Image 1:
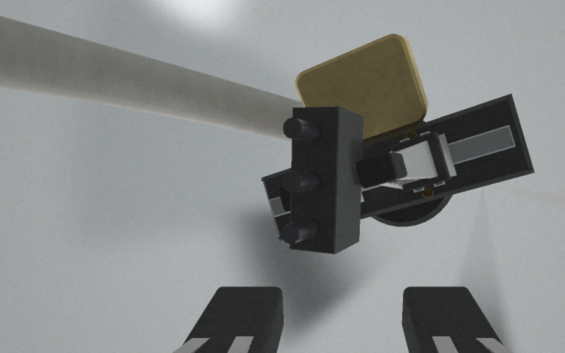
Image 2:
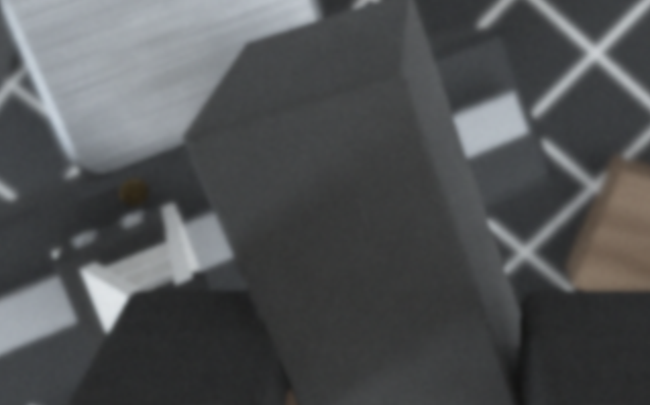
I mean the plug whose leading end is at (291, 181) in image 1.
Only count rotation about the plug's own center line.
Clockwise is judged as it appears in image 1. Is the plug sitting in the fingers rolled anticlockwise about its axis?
no

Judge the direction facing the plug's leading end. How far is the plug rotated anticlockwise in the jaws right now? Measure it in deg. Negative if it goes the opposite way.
-19

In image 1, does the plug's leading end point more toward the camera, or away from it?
toward

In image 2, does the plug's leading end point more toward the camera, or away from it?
away

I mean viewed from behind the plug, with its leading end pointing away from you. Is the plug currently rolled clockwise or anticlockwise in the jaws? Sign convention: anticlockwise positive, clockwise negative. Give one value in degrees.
19
